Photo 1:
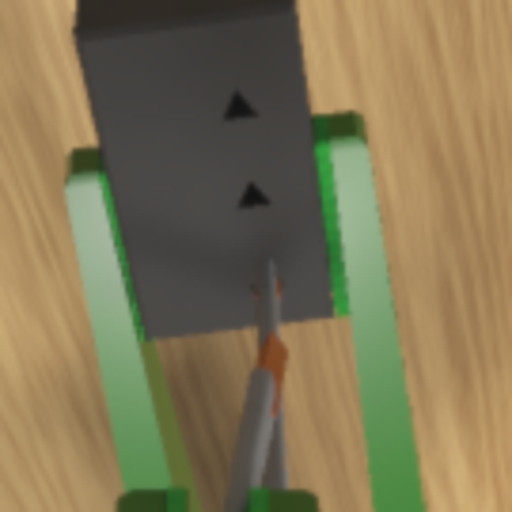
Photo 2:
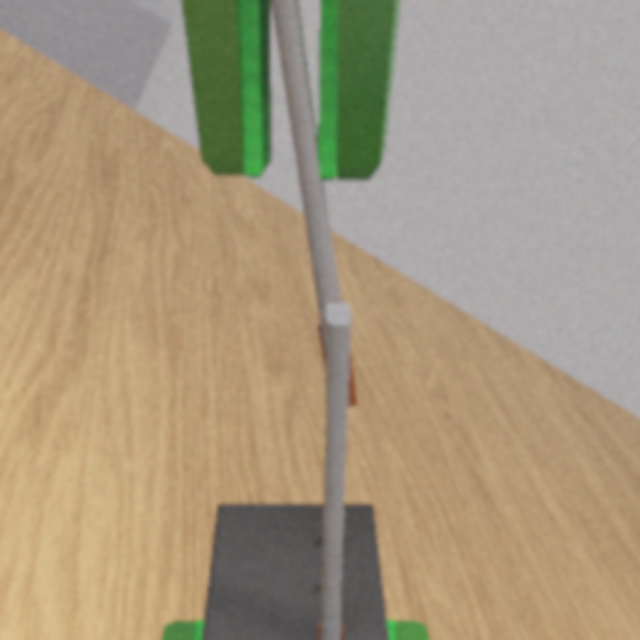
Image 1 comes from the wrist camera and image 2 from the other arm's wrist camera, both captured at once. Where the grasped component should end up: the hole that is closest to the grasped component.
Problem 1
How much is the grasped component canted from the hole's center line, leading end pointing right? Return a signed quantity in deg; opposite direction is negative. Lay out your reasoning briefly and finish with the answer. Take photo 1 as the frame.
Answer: Leading end at (273, 342)
20 mm back along its center line: (250, 455)
If it were straight, that would be at (278, 450)
The difference has a component of 28.5 px left
At about 8.75 px/mm, that's 28.5 / 8.75 = 3.3 mm
Its back end leans asin(3.3 / 20) = 9° that way, so its leading end points right
Answer: 9

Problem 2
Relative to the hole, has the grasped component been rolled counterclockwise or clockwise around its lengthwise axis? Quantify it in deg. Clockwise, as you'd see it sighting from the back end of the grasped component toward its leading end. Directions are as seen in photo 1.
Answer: Hard to tell from this view: probably between 11 deg clockwise and 25 deg counterclockwise. A closer look or another angle would help.

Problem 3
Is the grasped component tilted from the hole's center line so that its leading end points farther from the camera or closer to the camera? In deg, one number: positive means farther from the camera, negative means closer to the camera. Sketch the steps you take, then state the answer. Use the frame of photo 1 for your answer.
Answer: If it were straight, the grasped component would be seen about 38° from end-on
It's seen about 41° from end-on
Its back end leans 41 - 38 = 3° farther from the camera, so its leading end points closer to the camera
Answer: -3

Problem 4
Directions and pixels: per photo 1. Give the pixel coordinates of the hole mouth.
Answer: (252, 197)

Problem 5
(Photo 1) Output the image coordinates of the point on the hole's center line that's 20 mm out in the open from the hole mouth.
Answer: (256, 284)

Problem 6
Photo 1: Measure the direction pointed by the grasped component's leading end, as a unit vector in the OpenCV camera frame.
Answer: [0.14, -0.73, 0.67]

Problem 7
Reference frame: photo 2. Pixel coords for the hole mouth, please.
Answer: (327, 586)

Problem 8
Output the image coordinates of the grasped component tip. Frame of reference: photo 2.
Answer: (344, 404)

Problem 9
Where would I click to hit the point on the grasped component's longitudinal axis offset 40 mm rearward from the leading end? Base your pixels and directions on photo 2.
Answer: (297, 83)

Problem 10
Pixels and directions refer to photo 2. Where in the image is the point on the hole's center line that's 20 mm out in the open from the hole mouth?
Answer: (330, 474)

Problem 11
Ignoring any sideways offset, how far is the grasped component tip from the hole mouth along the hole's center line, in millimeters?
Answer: 31.4 mm

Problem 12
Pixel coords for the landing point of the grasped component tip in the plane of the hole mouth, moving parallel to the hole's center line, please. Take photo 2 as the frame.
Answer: (338, 589)

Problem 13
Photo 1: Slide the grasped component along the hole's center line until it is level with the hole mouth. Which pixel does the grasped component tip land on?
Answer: (265, 201)
